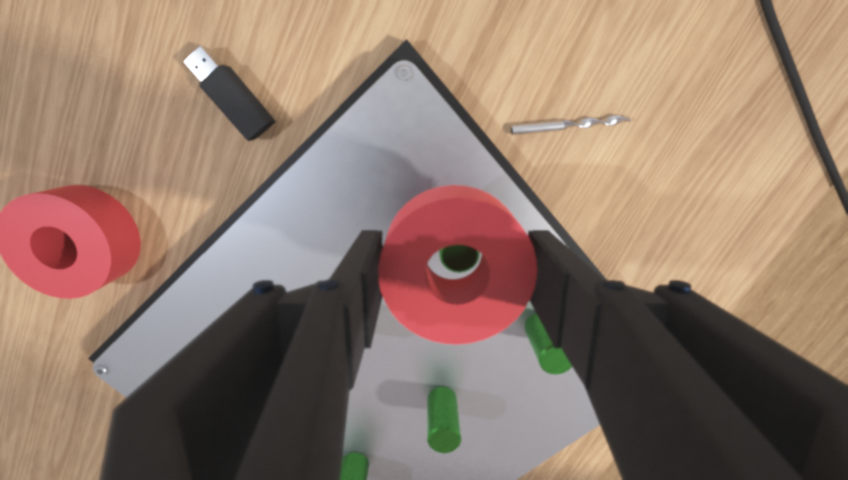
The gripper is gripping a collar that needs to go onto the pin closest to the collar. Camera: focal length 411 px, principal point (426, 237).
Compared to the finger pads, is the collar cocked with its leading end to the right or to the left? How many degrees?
0°

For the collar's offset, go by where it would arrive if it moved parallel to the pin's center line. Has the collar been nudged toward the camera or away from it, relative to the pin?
Toward it

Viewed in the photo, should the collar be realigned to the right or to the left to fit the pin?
Right
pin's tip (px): (459, 255)
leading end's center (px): (453, 252)
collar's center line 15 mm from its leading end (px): (456, 267)
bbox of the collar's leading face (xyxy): [385, 185, 522, 314]
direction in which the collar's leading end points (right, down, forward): [0.00, -0.30, 0.95]
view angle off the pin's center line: 21°
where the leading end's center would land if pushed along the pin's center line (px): (452, 246)
